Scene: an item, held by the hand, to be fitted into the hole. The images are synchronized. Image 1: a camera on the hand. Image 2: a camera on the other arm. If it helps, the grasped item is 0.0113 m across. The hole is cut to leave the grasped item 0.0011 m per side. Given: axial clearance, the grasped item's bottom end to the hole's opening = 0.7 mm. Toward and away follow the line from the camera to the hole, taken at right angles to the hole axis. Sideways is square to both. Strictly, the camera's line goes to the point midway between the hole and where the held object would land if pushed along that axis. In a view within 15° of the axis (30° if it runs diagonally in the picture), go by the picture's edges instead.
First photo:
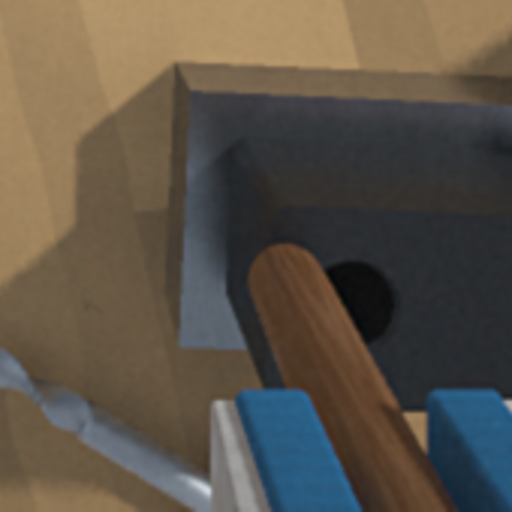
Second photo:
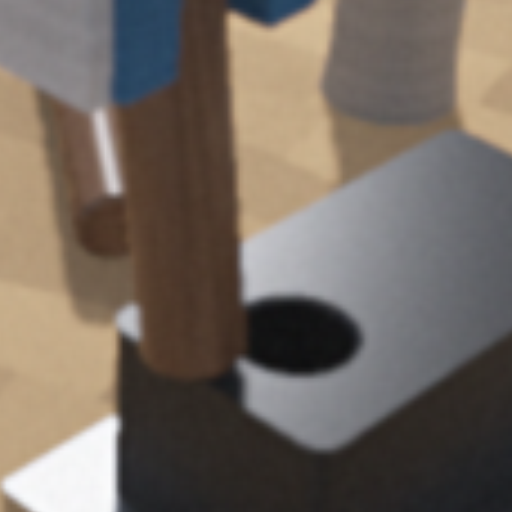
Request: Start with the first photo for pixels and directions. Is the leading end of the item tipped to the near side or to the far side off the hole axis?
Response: Far side
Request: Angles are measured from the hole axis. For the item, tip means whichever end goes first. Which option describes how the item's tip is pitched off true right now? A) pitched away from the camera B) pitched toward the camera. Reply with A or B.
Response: A
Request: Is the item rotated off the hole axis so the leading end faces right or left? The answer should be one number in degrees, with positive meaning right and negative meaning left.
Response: +1.3
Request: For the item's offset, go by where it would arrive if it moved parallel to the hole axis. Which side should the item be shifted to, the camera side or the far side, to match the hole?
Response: The far side, 9.6 mm.
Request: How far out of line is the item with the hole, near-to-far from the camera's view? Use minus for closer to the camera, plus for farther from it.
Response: -9.6 mm
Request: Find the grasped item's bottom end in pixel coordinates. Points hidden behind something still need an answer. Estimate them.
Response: (284, 279)
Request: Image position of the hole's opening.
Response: (352, 308)
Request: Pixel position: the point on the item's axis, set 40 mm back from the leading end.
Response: (379, 483)
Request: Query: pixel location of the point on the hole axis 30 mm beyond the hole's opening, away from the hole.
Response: (457, 476)
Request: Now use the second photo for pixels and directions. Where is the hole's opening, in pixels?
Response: (293, 334)
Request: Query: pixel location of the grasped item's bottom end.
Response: (194, 352)
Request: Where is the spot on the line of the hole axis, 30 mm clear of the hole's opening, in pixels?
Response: (318, 89)
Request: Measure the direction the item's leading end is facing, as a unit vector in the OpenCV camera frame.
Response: [0.07, 0.78, 0.63]
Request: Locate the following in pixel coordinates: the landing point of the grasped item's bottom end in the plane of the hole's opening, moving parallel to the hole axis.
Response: (194, 357)
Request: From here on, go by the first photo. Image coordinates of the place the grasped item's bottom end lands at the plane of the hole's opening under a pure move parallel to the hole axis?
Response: (283, 276)
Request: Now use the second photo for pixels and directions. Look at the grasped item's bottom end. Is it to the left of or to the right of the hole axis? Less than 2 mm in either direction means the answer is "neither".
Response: Left
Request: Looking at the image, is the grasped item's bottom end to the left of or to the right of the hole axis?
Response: Left
